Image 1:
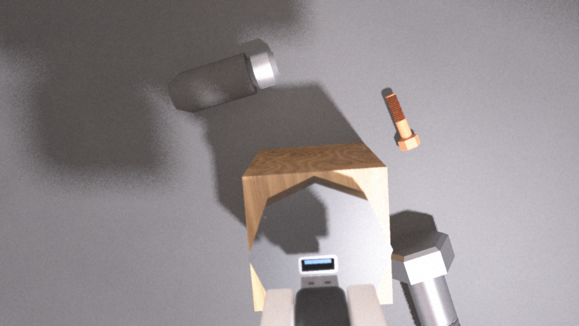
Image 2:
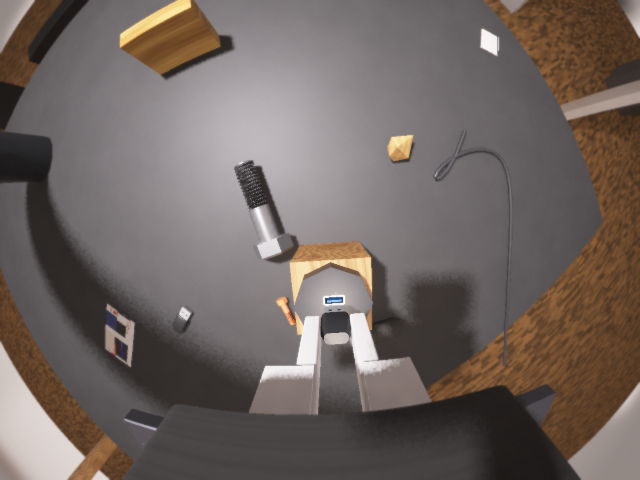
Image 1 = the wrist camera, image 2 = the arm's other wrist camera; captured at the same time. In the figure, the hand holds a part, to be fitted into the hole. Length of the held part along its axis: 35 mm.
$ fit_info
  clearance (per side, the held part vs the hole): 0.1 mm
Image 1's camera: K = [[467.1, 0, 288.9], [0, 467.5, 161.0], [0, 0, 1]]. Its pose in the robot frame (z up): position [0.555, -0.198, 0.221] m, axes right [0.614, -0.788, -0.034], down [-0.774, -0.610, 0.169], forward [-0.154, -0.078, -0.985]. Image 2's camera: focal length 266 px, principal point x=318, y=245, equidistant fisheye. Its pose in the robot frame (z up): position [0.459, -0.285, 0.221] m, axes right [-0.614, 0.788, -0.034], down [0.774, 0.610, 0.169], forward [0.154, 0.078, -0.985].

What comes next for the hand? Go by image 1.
It's lined up and straight, so guide it straight in.
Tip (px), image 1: x=319, y=282
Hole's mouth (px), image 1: x=318, y=264
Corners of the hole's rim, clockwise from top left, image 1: x=300, y=259, x=334, y=257, x=335, y=269, x=301, y=271
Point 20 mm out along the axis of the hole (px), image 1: x=319, y=288
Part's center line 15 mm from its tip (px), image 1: x=320, y=303
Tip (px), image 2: x=334, y=309
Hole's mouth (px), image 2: x=334, y=300
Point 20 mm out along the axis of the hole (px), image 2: x=334, y=312
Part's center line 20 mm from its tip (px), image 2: x=335, y=324
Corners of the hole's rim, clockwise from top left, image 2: x=324, y=297, x=343, y=296, x=343, y=302, x=325, y=304
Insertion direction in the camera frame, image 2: [0.03, -0.17, 0.98]
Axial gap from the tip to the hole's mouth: 15.1 mm
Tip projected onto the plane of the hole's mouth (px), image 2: x=334, y=300
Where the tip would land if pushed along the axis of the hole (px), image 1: x=318, y=264
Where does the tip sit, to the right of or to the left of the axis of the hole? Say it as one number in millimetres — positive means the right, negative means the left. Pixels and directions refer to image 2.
-0.1
